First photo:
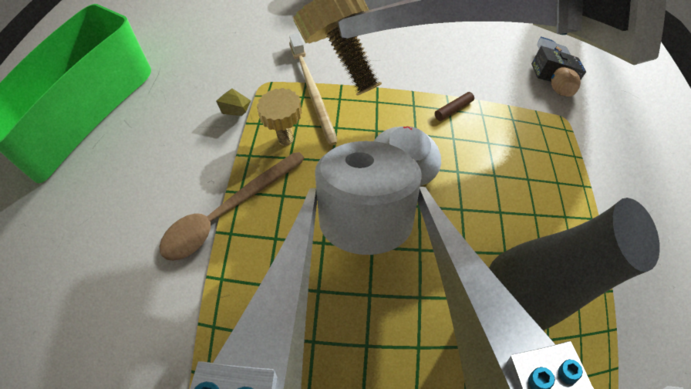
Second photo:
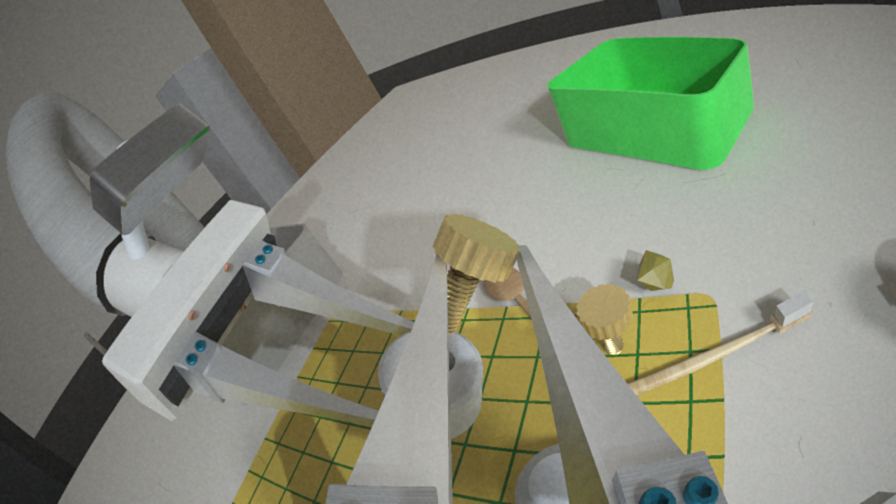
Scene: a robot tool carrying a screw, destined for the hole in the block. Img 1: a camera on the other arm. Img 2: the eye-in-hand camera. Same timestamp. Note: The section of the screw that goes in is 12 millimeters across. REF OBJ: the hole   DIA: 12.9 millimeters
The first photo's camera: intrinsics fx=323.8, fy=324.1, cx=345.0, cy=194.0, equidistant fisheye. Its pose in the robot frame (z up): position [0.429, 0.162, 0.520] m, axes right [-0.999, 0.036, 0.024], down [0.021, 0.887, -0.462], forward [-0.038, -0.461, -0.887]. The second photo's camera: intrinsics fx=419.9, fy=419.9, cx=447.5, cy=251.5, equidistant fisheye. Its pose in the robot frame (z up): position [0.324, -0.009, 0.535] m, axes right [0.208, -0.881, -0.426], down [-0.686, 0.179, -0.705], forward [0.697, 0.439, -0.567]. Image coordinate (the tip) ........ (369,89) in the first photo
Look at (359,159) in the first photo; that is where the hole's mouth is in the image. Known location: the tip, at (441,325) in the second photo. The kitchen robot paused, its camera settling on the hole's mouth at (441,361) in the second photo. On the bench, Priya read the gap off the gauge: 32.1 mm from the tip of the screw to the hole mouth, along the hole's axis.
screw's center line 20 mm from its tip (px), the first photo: (347,45)
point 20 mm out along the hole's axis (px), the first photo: (360,119)
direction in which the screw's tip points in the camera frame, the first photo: [0.44, 0.85, 0.30]
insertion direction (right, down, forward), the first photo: [0.01, 0.77, 0.63]
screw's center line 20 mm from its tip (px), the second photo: (461,281)
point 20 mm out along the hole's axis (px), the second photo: (438,335)
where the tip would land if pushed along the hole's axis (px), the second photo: (445,369)
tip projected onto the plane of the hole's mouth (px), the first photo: (367,156)
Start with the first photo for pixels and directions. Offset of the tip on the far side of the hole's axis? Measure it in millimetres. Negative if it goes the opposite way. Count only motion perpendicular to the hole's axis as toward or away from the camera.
3.0
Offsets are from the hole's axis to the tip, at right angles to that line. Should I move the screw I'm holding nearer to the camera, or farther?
I should move it nearer.
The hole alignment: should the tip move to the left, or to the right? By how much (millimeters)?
left, 3.4 mm
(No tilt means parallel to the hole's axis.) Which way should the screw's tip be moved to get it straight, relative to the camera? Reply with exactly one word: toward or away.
away
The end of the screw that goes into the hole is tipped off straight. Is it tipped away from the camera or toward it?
toward
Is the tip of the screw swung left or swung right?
It's swung right.
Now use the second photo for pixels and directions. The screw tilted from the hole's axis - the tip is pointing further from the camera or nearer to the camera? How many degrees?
nearer, 20°
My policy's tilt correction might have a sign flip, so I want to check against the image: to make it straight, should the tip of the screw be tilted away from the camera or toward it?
The tip should be tilted away from the camera.
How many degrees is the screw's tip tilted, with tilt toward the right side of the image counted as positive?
-26°
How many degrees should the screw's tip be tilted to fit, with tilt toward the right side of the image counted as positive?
26°
